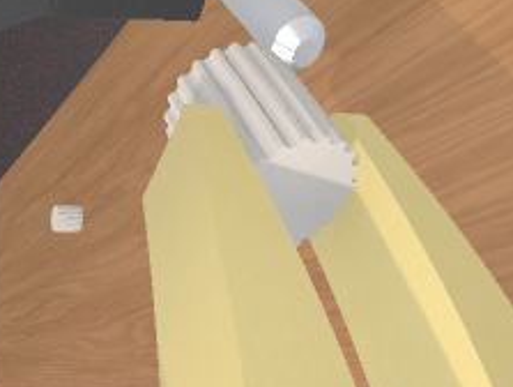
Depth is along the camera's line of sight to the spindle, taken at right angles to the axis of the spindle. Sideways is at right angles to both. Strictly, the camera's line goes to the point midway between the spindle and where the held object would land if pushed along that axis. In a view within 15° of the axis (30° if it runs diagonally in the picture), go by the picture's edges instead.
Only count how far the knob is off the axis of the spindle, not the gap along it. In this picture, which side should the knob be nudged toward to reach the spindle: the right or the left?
It should be nudged toward the right.

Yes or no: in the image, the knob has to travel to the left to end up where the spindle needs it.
No

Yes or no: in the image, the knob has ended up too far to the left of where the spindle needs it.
Yes
